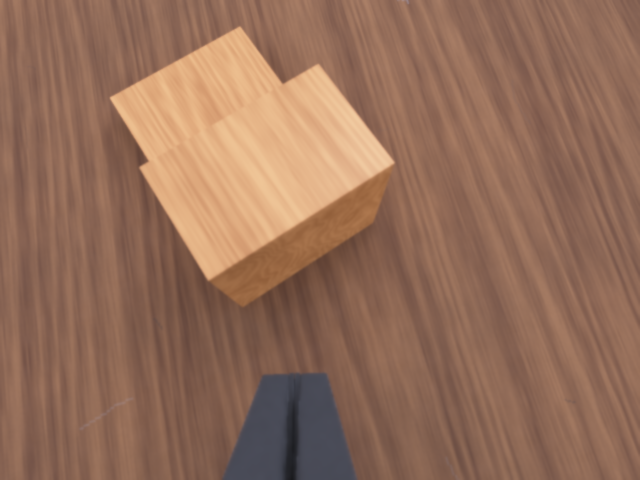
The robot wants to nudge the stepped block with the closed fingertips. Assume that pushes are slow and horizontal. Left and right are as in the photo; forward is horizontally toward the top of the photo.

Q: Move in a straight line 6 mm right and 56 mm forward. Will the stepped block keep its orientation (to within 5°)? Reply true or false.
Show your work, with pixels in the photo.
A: The push goes from (296, 388) to (320, 171).
In the photo, it goes mostly up.
The center of mass is at (258, 177). Projected to the push's height, it's at (248, 147).
The push's line passes right of the center of mass.
Pushing up, right of the center of mass, turns it counterclockwise.
Answer: false
